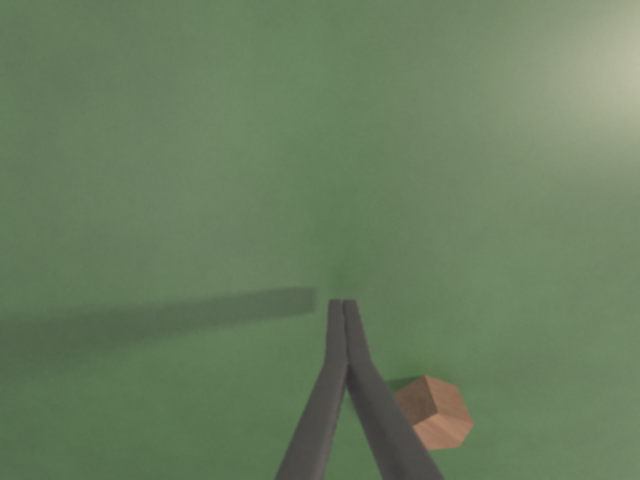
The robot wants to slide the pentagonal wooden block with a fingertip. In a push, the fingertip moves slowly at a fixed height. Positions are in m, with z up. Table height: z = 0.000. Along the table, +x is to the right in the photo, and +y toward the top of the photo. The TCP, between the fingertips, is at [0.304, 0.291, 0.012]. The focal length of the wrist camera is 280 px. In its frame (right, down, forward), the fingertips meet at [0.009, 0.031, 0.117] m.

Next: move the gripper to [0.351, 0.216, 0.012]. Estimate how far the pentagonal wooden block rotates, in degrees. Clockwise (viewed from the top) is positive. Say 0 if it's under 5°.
-38
